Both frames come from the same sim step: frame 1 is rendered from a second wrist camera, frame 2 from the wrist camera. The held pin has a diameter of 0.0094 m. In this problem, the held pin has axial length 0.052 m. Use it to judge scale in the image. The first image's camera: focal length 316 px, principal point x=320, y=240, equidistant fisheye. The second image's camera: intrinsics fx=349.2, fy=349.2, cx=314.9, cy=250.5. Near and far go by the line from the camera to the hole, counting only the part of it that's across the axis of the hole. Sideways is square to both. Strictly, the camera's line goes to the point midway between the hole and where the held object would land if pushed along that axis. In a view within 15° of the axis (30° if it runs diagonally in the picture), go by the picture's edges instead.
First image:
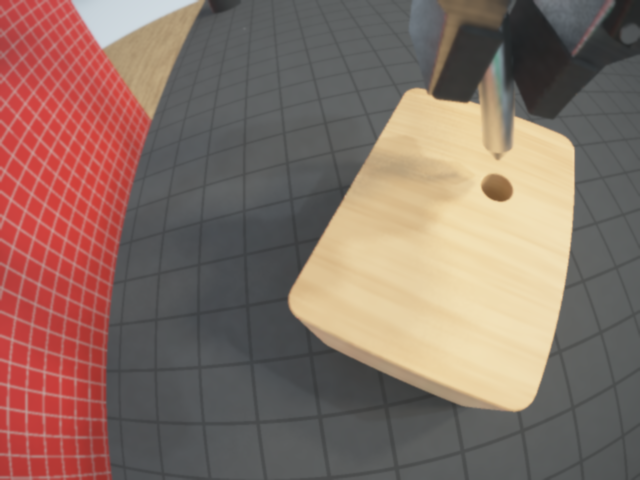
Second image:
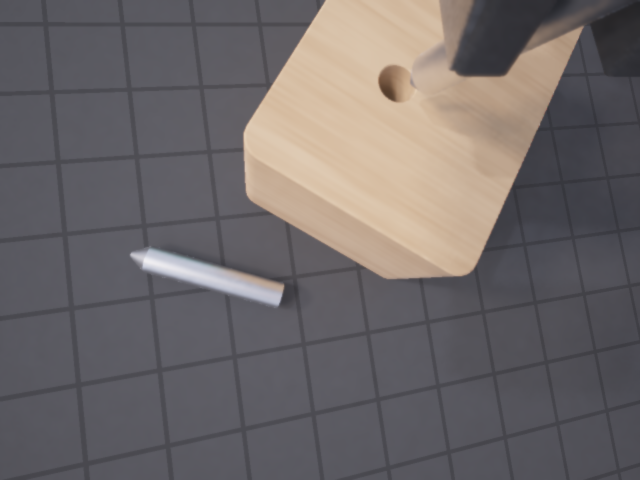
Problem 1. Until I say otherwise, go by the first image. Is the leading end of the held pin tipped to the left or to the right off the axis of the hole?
right
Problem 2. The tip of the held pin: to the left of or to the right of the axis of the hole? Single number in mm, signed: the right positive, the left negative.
-3.1
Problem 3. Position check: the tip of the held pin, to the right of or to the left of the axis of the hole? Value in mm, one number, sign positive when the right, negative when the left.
-3.1
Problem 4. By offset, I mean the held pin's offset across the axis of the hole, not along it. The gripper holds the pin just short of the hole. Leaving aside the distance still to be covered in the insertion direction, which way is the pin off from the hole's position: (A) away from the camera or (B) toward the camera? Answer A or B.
A
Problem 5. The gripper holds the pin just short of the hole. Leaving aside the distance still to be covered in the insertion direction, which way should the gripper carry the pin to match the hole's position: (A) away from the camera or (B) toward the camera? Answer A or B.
B
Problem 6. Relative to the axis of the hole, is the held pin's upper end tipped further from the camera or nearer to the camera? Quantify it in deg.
3.2° further
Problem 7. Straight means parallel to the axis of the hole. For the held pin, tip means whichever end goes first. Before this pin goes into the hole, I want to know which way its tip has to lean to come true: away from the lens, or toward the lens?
Away from the lens
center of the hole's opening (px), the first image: x=496, y=187
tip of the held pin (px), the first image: x=497, y=158
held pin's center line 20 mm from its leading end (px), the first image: x=497, y=98
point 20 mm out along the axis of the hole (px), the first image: x=515, y=141
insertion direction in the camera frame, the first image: [0.18, 0.46, 0.87]
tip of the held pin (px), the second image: x=413, y=82
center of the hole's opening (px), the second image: x=397, y=83
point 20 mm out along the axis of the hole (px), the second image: x=436, y=30
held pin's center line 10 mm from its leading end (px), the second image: x=441, y=66
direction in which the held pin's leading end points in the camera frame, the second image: [-0.36, -0.11, 0.93]
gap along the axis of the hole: 8.2 mm
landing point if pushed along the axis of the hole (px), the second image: x=399, y=99
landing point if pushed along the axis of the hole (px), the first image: x=491, y=175
